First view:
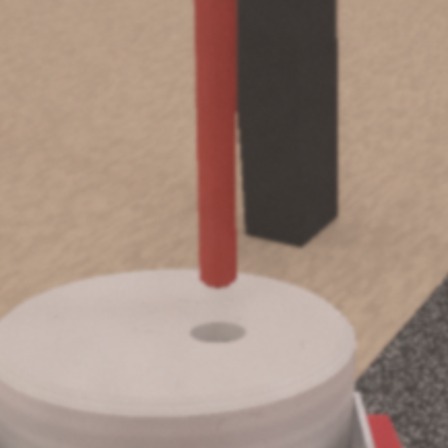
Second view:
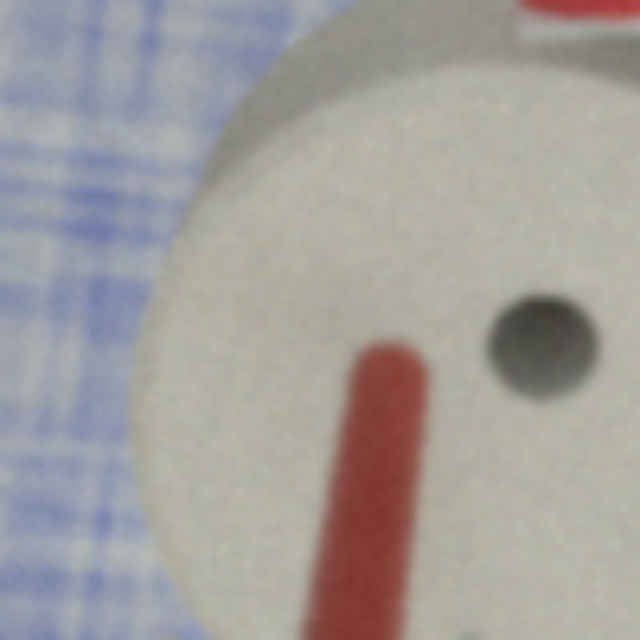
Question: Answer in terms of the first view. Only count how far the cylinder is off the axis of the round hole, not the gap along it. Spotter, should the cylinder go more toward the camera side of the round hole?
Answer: Yes
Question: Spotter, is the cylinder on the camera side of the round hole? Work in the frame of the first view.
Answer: No
